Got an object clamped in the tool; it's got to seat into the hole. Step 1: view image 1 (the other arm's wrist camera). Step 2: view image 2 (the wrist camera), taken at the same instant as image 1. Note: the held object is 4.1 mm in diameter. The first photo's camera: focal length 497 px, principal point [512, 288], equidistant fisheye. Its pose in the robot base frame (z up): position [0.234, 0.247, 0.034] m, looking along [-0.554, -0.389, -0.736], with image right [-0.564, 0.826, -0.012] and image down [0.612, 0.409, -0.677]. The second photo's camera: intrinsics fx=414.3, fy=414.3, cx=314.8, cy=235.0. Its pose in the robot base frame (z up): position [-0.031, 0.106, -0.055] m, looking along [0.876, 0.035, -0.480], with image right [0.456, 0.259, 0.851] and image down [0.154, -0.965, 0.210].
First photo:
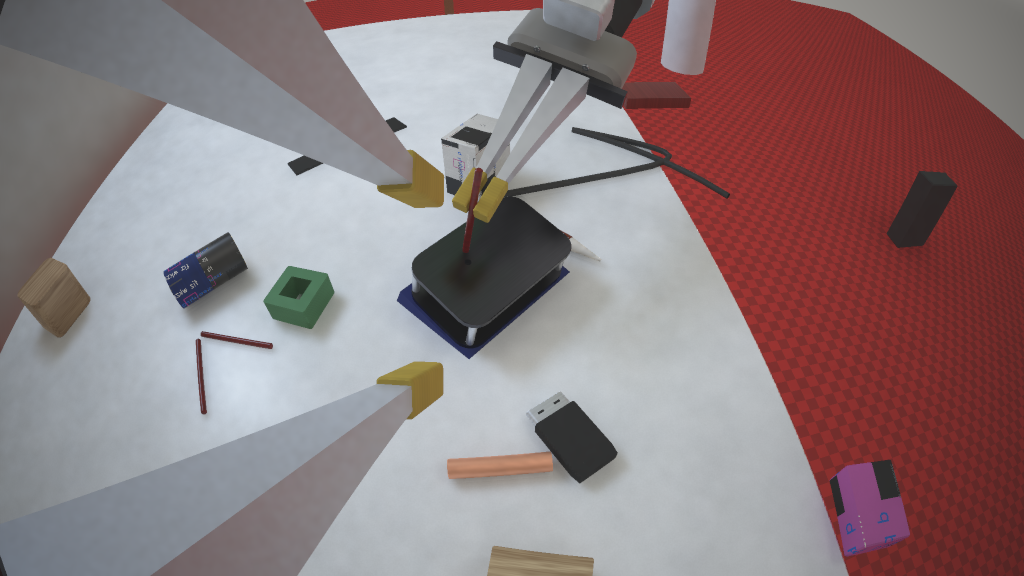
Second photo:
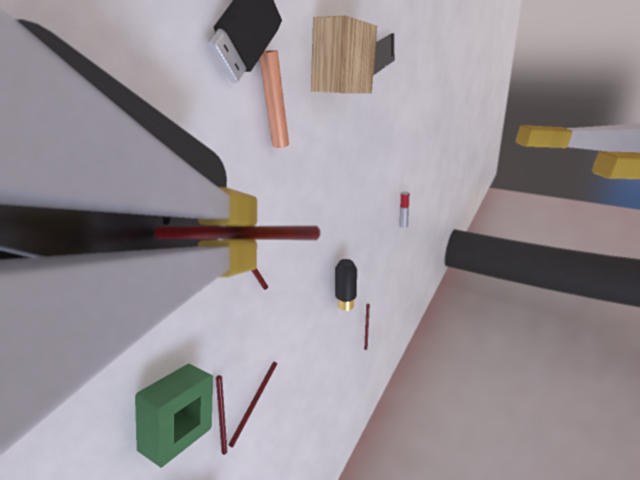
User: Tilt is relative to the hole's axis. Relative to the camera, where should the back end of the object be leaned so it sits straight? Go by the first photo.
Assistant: Toward the camera

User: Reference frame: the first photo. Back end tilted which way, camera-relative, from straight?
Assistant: Away from the camera.

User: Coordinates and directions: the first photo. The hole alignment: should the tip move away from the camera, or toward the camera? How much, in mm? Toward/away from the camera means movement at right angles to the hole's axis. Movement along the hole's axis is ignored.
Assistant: toward, 7 mm

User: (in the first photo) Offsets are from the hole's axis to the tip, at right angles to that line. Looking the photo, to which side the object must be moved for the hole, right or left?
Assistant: Right

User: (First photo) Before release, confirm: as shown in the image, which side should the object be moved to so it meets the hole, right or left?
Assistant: Right

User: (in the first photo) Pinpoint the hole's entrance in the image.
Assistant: [467, 262]

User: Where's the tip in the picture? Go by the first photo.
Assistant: [465, 251]

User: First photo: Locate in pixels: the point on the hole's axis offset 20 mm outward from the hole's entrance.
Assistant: [471, 241]

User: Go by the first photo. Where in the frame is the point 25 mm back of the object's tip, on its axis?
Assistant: [470, 222]

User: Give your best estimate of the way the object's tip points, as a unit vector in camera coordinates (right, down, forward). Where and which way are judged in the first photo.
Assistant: [-0.18, 0.60, 0.78]

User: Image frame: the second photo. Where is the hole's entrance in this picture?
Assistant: [165, 219]

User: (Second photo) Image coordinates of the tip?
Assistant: [157, 232]

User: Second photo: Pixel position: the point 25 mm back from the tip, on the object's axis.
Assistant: [211, 232]

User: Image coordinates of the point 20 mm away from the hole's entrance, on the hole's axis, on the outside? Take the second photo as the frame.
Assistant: [210, 216]

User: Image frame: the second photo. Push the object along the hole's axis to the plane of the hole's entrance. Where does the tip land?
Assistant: [154, 232]

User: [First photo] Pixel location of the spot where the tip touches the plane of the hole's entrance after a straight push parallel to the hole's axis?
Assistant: [465, 252]

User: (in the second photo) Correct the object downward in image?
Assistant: No

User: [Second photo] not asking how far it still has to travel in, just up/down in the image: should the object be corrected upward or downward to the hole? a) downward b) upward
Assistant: b
